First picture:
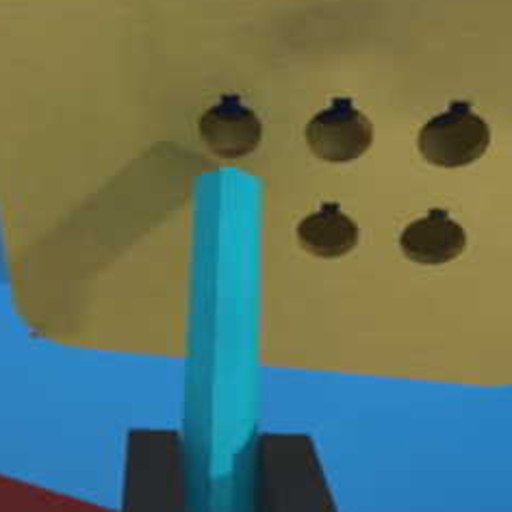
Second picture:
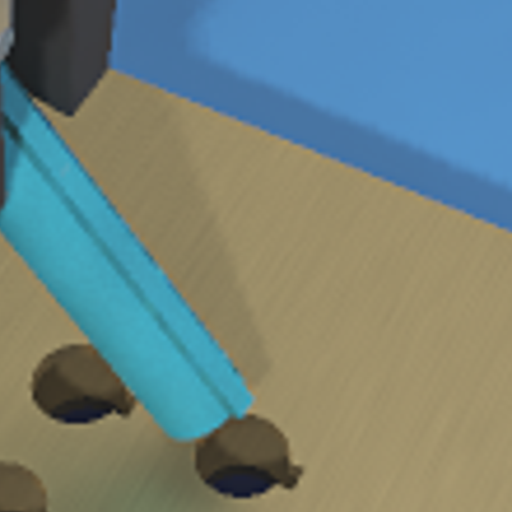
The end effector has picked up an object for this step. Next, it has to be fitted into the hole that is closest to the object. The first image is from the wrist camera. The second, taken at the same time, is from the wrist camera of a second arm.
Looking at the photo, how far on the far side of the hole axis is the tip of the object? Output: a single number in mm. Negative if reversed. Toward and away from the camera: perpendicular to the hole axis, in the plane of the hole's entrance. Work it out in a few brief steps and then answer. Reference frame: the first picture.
The first picture: tip at (227, 182), hole at (229, 131)
The second picture: tip at (203, 402), hole at (242, 455)
Let g be the gap along the axis, d the offset away from the first picture's camera, and s the offset to the right in the first picture
s ≈ 0.2 mm
In the first picture it looks 11.4 mm out along the axis: 0.53 g + 0.85 d = 11.4
In the second picture it looks -6.1 mm across the axis (right is positive): -0.89 d - 0.46 s = -6.1
Solving: g = 10.7 mm, d = 6.8 mm
=> 6.8
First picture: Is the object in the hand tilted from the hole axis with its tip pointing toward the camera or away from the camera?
toward
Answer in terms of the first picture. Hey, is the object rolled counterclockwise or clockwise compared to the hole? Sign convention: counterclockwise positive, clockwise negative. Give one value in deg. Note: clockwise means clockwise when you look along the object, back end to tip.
-4
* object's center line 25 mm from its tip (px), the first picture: (223, 296)
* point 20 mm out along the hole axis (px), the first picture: (226, 182)
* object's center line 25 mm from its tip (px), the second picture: (114, 290)
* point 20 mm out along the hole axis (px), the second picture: (244, 387)
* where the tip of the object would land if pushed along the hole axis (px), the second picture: (203, 437)
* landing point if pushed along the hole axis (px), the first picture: (229, 155)
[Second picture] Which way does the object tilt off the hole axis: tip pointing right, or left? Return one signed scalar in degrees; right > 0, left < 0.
30
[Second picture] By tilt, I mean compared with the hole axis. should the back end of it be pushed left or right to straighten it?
right
